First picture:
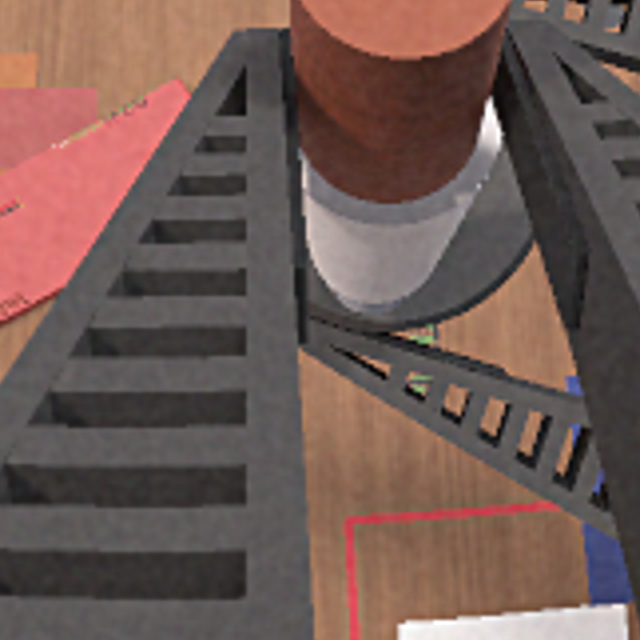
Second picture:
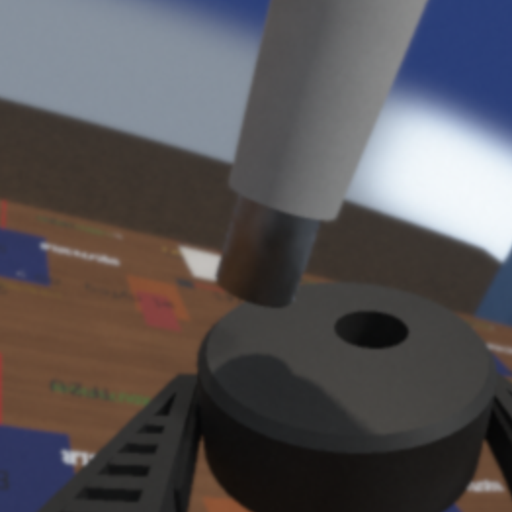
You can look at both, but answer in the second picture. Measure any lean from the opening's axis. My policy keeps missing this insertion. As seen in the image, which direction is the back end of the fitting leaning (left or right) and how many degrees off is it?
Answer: Right, 16.6 degrees

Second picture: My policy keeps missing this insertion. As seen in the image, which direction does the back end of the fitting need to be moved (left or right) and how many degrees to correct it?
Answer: Left, 16.6 degrees

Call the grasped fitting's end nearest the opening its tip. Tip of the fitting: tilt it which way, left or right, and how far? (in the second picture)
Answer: 16.6° to the right

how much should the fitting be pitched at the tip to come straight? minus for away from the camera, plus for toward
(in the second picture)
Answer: -8.9°

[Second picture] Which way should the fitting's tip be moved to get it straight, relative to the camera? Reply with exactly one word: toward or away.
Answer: away

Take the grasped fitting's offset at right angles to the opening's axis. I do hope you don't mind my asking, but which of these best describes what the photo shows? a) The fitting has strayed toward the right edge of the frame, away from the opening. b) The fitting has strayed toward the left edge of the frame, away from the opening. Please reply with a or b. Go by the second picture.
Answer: b

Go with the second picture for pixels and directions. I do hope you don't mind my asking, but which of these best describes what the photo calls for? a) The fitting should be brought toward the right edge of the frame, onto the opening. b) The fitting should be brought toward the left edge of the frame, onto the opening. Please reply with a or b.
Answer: a

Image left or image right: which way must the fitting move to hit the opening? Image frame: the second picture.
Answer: Image right

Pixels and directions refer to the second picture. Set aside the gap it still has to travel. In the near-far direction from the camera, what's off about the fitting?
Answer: It's too near the camera.

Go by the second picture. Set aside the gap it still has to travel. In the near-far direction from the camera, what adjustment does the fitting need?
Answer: Move it farther from the camera.
